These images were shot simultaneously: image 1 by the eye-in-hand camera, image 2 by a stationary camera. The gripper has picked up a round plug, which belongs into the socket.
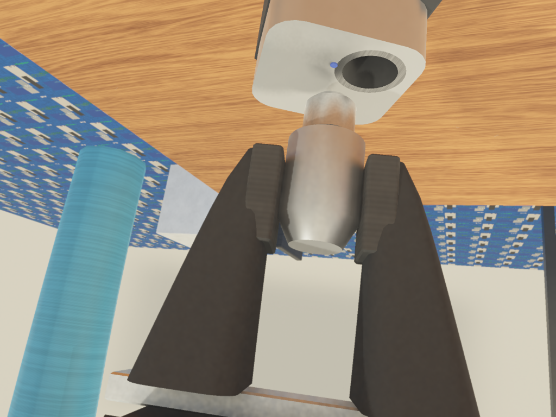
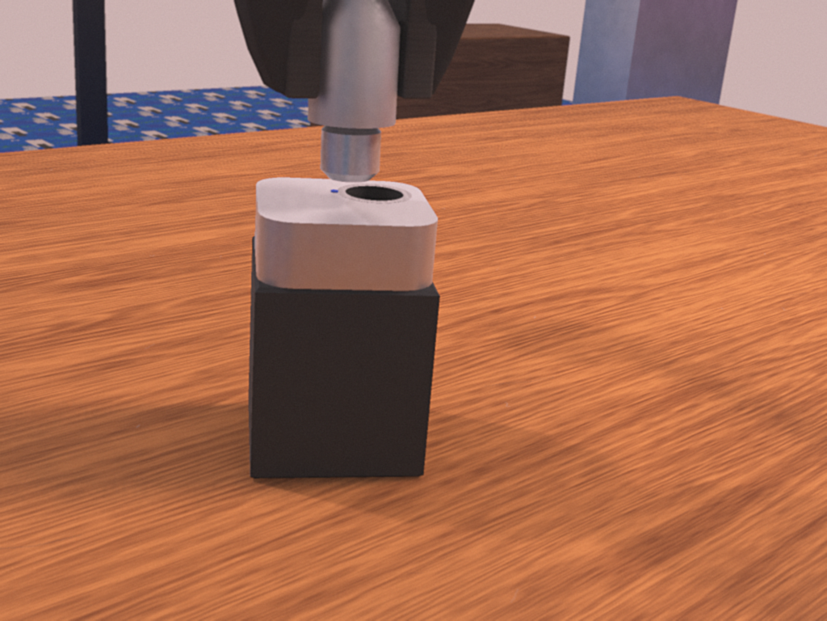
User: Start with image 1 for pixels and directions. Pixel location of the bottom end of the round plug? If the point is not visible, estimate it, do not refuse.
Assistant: x=331, y=101

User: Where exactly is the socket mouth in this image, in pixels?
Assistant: x=369, y=72

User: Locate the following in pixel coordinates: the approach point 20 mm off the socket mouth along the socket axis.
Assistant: x=364, y=138

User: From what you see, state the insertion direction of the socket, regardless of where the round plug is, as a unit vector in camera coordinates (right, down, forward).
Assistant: [0.13, -0.95, 0.28]

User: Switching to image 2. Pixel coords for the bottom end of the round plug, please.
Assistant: x=349, y=178

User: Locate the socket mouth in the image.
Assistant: x=374, y=193

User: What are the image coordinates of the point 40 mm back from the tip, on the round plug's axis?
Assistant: x=355, y=10

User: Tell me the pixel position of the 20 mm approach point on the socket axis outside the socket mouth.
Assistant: x=379, y=115

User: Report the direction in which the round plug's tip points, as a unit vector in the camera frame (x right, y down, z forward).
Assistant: [-0.06, 0.95, 0.32]

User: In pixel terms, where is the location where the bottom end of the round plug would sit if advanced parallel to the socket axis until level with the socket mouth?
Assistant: x=348, y=201

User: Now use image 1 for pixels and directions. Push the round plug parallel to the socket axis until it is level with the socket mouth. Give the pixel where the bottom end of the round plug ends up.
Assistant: x=333, y=83

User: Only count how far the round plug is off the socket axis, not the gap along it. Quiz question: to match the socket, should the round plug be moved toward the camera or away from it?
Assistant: Toward it

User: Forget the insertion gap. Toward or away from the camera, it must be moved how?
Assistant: Toward the camera

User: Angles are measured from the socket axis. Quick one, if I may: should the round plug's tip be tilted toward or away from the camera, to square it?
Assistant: Toward

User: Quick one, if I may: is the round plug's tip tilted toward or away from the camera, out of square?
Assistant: Away
